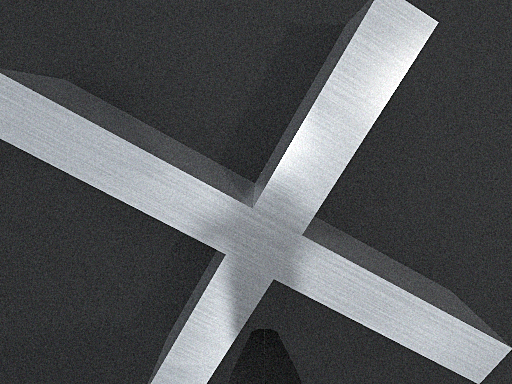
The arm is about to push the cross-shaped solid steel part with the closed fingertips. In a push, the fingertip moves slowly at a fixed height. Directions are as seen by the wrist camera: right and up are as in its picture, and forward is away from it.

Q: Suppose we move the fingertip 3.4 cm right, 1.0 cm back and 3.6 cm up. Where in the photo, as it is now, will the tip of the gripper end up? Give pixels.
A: [370, 237]

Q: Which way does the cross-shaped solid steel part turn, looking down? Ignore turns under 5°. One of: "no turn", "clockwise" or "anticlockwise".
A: anticlockwise
